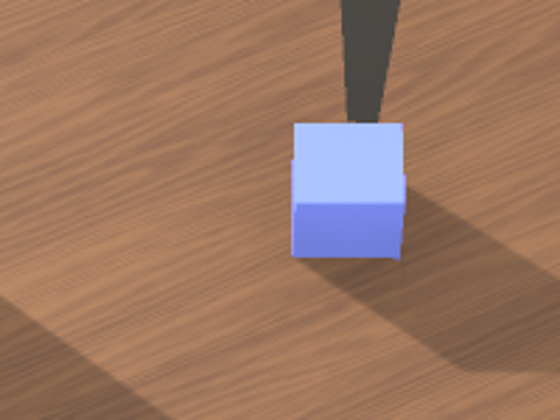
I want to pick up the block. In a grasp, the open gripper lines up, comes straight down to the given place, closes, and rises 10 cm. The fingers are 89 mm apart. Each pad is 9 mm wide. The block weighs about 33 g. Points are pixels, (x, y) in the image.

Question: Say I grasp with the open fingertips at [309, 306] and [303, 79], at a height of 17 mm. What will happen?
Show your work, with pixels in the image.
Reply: Way in: clear.
The fingers overlap it by 17 mm from their tips.
Width at the pads: 31 mm
Once gripped, the pads press on it head-on.
Weight: about 33 g
Center of mass: [347, 190], 15 mm horizontally from the middle of where it's gripped
The pads can hold that.
Answer: It's held firmly, and lifts cleanly.
